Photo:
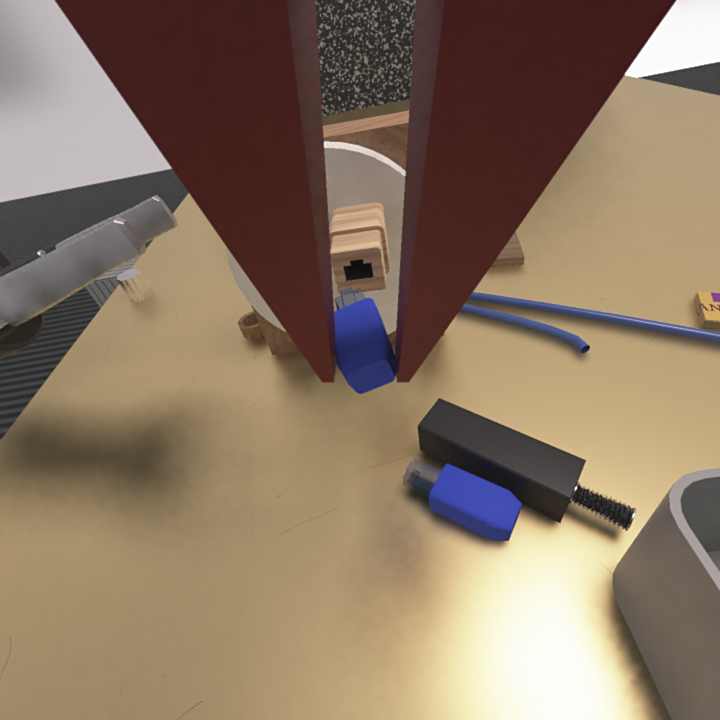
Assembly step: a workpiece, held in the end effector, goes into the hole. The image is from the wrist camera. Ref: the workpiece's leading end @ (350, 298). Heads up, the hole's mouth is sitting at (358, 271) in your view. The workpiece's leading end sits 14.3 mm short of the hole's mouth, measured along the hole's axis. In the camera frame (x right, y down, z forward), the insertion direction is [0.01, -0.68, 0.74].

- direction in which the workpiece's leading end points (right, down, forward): [-0.17, -0.63, 0.75]
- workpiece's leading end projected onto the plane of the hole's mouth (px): (351, 280)
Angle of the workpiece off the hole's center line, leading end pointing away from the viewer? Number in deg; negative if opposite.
3
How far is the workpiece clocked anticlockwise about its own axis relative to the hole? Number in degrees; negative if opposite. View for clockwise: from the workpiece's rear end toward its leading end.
12
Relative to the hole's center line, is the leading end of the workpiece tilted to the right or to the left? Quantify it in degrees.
left, 10°
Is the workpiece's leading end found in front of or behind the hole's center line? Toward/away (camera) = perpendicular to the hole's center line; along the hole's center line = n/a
behind
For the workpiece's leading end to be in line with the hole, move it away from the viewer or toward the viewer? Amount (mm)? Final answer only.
toward, 4.7 mm
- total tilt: 11°
